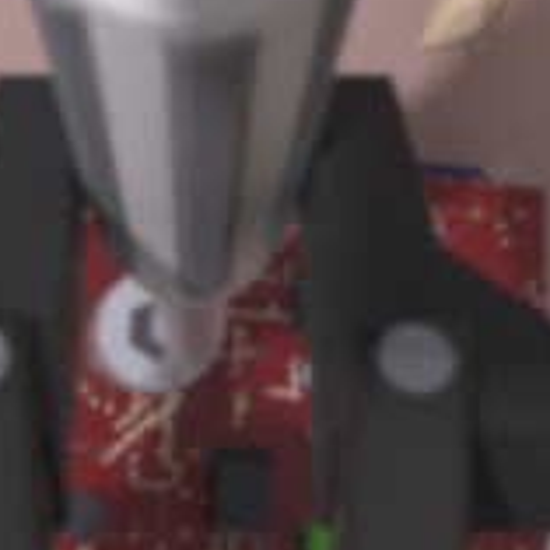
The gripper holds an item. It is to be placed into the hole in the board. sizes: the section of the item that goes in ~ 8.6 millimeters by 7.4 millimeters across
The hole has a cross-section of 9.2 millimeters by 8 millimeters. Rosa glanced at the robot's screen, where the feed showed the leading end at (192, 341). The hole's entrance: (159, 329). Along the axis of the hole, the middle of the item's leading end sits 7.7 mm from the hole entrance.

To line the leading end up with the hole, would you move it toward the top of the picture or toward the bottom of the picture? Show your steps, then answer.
Leading end at (192, 341), hole at (159, 329)
Gap along the axis ≈ 7.7 mm
Pushed straight in, it lands at (182, 345)
Its miss has a component of 15.5 px toward the bottom of the picture
Scale that way ≈ 6.63 px/mm
Offset = 15.5 / 6.63 = 2.3 mm
So: up
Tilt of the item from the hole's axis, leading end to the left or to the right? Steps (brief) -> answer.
Leading end at (192, 341)
50 mm back along its center line: (192, 276)
If it were straight, that would be at (278, 308)
The difference has a component of 83.8 px to the left
At about 8.64 px/mm, that's 83.8 / 8.64 = 9.7 mm
Its tail end leans asin(9.7 / 50) = 11° that way, so its leading end points to the right
So: right
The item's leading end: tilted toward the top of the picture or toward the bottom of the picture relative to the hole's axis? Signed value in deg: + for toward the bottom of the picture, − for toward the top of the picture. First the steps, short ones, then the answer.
Leading end at (192, 341)
50 mm back along its center line: (192, 276)
If it were straight, that would be at (278, 308)
The difference has a component of 31.1 px toward the top of the picture
At about 8.88 px/mm, that's 31.1 / 8.88 = 3.5 mm
Its tail end leans asin(3.5 / 50) = 4° that way, so its leading end points toward the bottom of the picture
So: 4
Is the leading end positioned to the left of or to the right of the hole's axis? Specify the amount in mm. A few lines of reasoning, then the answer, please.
Leading end at (192, 341), hole at (159, 329)
Gap along the axis ≈ 7.7 mm
Pushed straight in, it lands at (182, 345)
Its miss has a component of 23.3 px to the right
Scale that way ≈ 6.46 px/mm
Offset = 23.3 / 6.46 = 3.6 mm
So: 3.6 mm right
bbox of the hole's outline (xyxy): [133, 300, 186, 358]
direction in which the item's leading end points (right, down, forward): [0.00, 0.30, 0.95]
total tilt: 12 degrees
